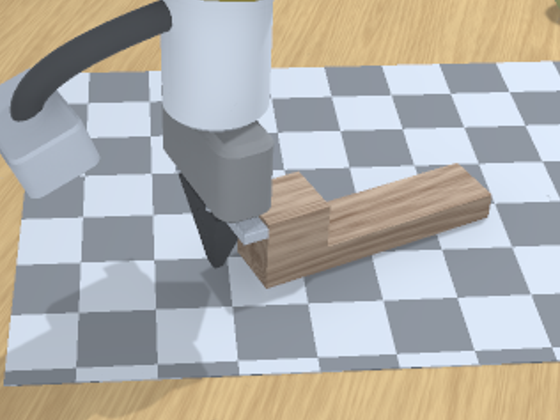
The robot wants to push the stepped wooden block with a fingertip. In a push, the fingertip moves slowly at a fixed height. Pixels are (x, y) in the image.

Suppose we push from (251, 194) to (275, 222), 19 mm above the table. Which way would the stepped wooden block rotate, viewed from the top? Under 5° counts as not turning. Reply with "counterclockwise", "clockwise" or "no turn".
counterclockwise
